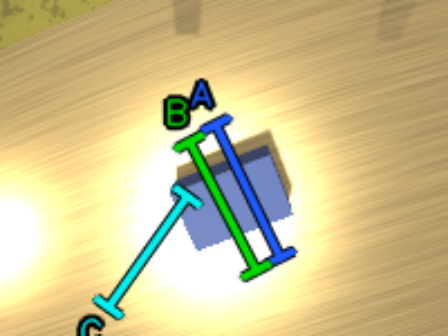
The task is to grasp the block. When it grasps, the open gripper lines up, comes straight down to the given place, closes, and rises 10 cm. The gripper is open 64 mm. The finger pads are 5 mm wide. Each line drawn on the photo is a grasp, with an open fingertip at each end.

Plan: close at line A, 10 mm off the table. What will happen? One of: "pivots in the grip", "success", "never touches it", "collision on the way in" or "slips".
success
